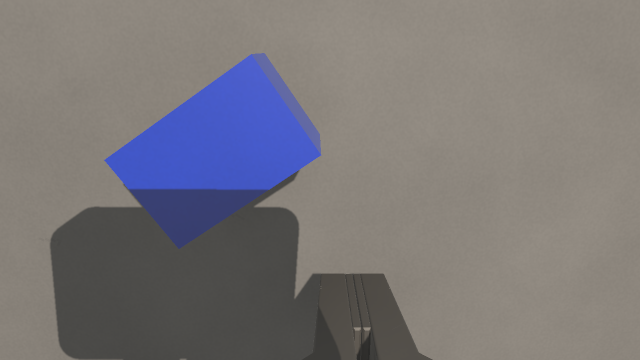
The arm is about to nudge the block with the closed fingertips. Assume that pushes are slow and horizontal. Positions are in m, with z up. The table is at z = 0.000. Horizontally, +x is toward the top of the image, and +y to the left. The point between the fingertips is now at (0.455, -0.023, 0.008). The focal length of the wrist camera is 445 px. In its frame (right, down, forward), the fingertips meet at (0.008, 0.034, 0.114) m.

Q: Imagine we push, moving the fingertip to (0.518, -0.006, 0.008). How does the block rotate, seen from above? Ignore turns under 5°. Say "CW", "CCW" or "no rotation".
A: CCW

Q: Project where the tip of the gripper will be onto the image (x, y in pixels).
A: (281, 59)

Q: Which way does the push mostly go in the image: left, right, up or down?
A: up

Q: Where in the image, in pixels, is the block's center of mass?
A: (224, 145)

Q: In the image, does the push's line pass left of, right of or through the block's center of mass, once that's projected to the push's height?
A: Right of it
